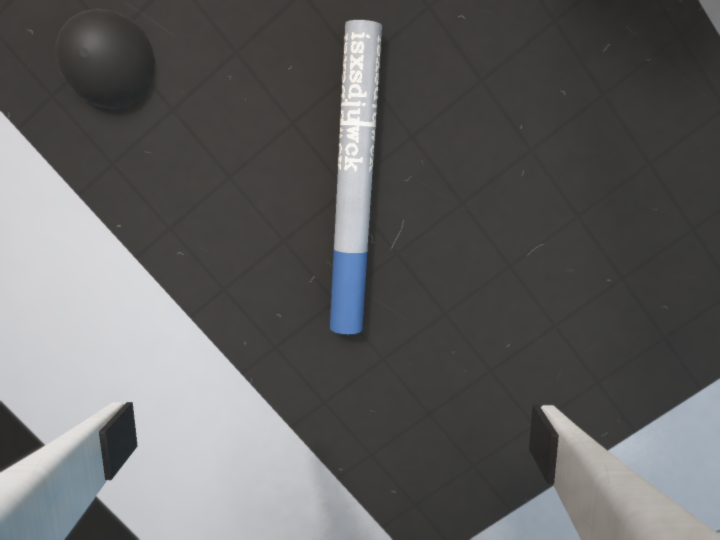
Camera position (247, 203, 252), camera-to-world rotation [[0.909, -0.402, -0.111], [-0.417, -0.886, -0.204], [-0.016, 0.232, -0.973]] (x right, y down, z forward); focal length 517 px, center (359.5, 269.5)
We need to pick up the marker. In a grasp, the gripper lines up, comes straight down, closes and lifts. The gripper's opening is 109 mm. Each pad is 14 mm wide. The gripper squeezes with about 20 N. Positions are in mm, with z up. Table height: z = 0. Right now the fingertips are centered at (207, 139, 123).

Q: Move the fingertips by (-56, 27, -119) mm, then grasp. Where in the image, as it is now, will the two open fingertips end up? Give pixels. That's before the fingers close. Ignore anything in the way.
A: (116, 297) and (332, 297)

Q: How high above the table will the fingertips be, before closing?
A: 4 mm

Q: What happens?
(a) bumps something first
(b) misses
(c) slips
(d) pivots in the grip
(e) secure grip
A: a
